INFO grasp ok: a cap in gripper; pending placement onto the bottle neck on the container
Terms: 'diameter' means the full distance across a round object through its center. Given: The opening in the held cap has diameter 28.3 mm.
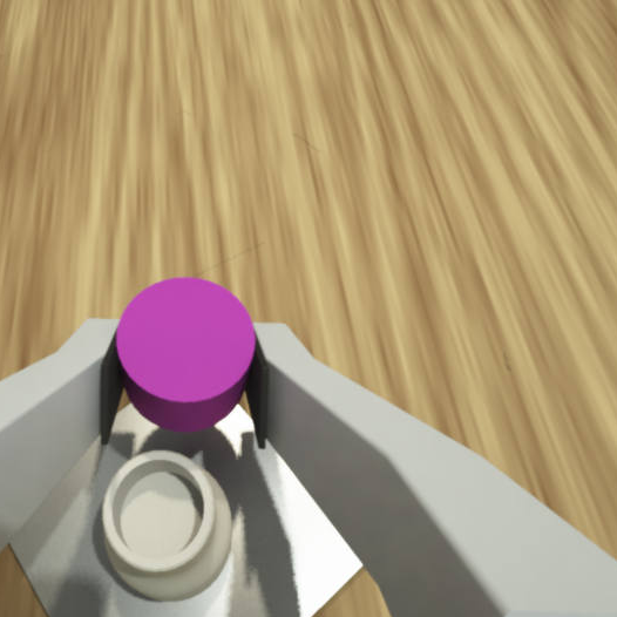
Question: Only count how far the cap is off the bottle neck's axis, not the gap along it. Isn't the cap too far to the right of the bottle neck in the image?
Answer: Yes
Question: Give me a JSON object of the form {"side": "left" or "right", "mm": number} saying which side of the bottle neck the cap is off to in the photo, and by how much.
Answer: {"side": "right", "mm": 16.3}
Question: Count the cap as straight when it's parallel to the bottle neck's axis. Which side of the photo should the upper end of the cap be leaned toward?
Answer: The left.
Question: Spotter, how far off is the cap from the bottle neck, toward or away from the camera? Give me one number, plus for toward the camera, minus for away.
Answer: -28.6 mm
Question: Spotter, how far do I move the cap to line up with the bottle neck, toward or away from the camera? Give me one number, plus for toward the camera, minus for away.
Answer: +28.6 mm
